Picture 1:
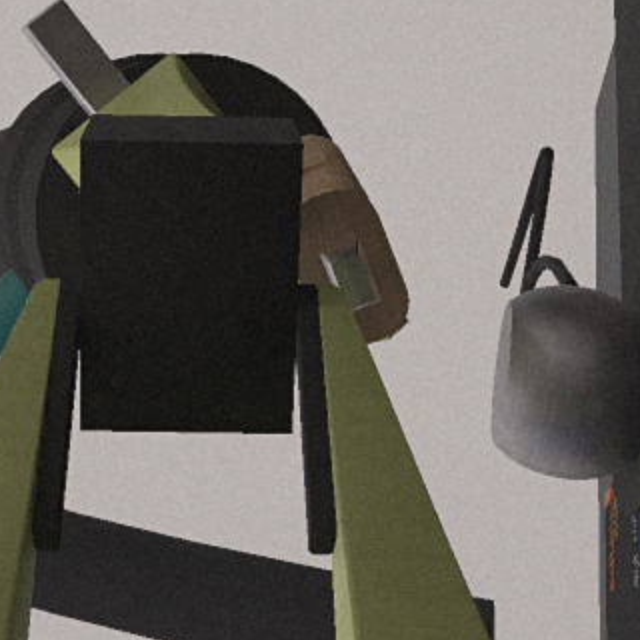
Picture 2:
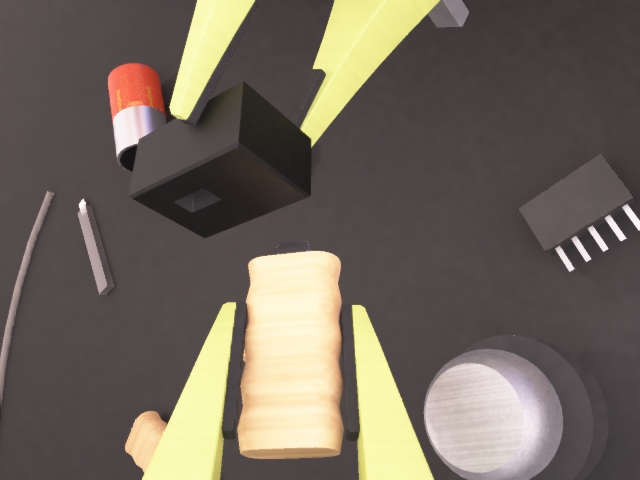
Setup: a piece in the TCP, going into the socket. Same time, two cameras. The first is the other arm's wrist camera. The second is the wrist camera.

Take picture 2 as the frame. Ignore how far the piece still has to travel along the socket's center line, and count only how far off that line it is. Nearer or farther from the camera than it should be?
farther
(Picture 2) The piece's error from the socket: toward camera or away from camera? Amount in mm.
Away from camera, 9.3 mm.
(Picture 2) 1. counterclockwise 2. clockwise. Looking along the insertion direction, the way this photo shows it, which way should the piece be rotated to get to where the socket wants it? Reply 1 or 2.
1
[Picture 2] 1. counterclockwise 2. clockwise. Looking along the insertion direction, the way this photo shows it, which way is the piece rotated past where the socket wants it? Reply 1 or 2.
2
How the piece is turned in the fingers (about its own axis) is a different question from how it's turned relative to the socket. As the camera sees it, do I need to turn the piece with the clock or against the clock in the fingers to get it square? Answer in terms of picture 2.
with
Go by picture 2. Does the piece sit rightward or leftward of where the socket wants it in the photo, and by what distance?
Rightward, 22.3 mm
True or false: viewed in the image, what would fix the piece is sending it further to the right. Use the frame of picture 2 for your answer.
False
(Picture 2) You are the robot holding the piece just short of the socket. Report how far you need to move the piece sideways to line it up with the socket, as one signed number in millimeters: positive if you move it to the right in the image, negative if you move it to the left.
-22.3 mm
